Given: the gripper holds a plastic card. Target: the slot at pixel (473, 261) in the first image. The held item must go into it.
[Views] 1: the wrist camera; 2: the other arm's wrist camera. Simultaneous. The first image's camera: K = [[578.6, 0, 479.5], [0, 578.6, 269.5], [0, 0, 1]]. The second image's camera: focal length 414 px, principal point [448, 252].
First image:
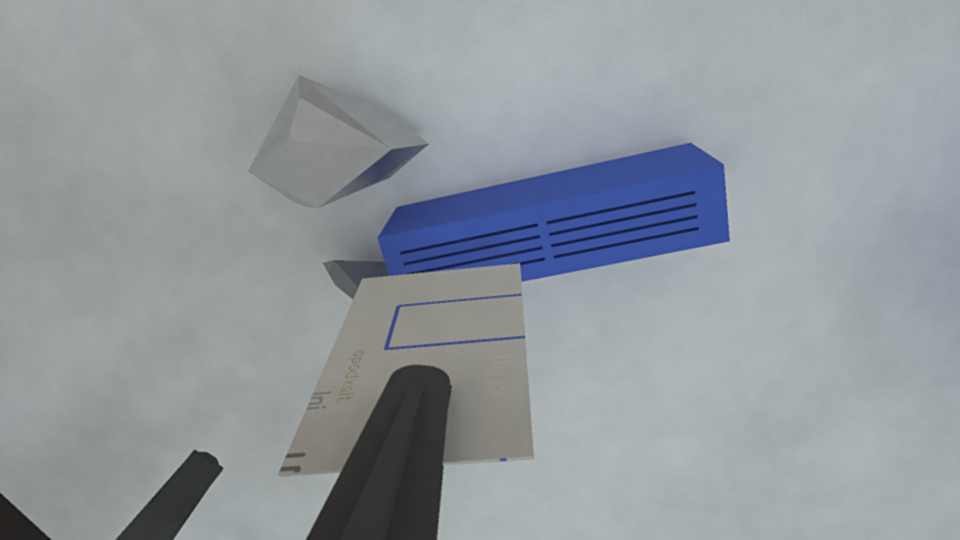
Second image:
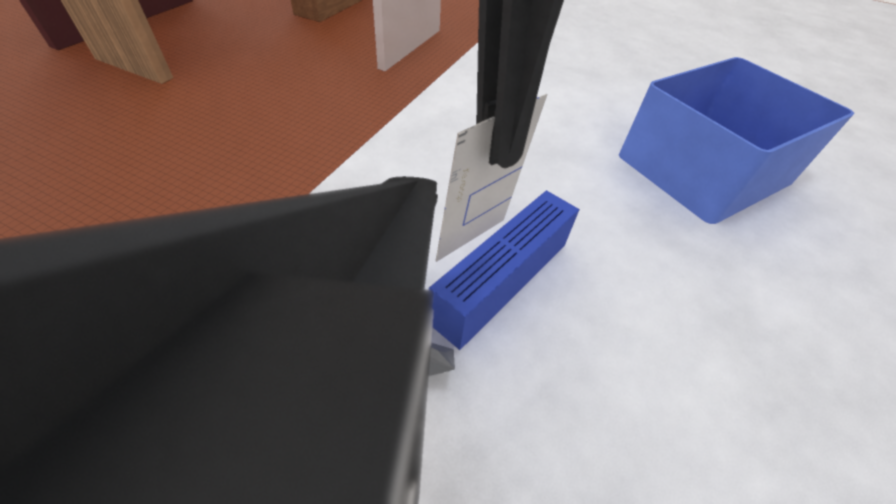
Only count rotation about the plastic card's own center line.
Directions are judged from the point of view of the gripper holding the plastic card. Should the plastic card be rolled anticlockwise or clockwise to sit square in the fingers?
Clockwise

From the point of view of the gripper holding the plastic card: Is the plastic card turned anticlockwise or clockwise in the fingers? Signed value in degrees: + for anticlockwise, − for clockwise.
11.4

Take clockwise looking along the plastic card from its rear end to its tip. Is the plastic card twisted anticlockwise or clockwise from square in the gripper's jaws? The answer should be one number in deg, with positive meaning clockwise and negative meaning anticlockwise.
-11.4
